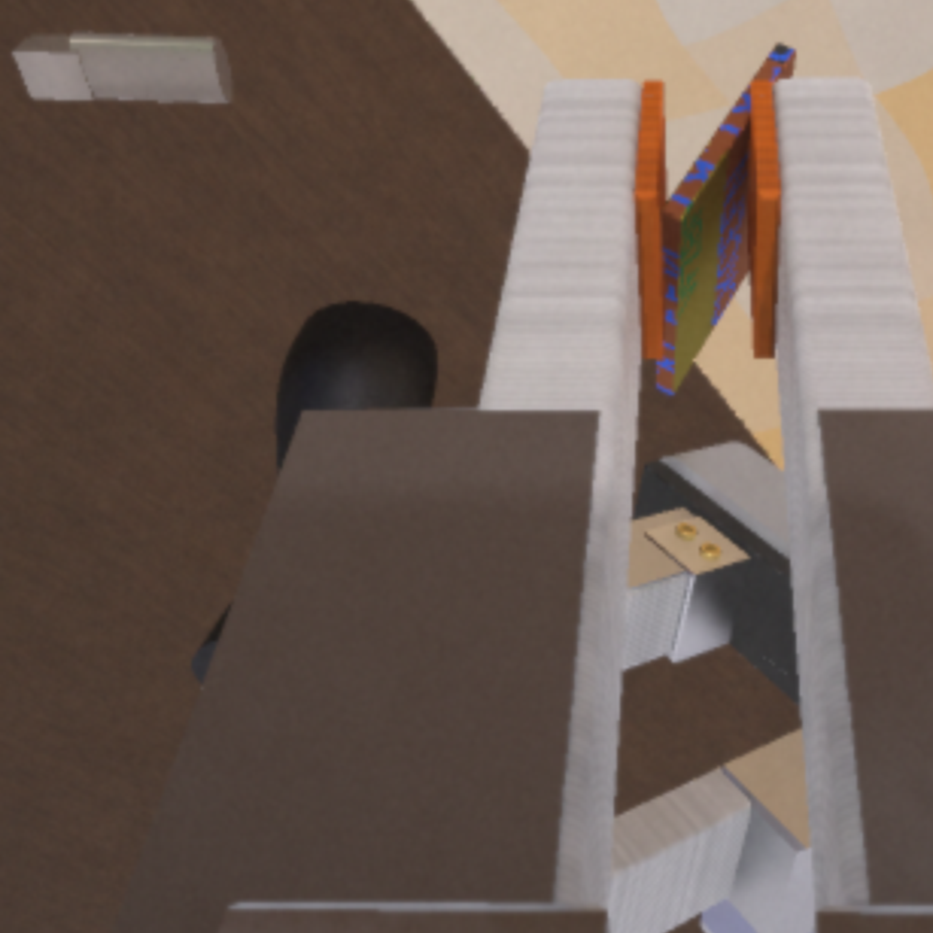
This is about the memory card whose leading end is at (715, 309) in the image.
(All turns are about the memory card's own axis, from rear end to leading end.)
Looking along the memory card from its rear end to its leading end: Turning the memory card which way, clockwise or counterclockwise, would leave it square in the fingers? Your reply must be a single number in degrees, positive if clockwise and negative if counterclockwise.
-28
